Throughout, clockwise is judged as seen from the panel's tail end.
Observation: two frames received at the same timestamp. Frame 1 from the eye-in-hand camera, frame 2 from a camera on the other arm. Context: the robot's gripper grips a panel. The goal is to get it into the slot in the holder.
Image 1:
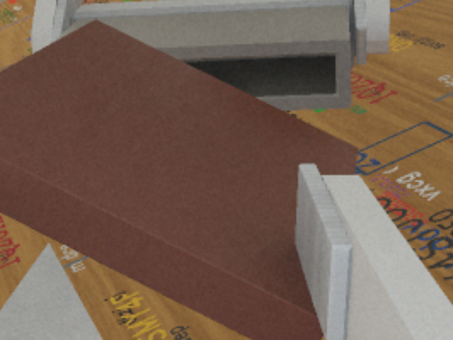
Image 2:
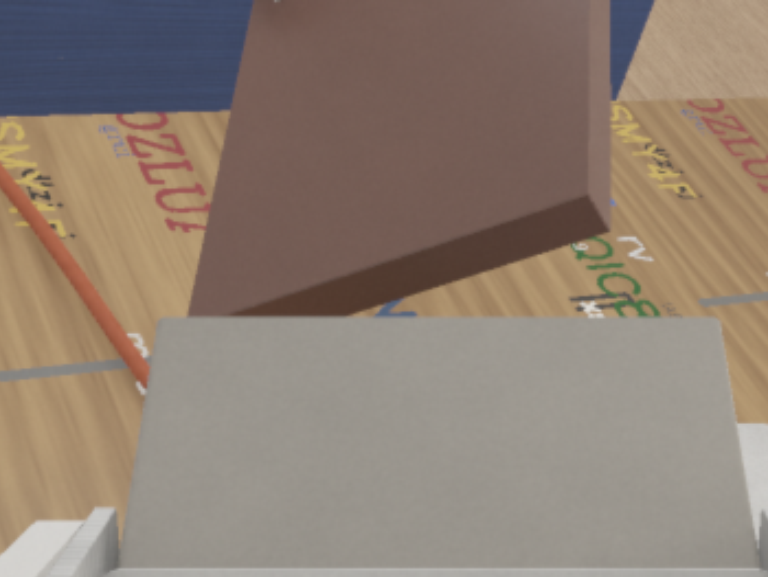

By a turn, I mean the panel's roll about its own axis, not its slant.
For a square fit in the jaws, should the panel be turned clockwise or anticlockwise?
Anticlockwise
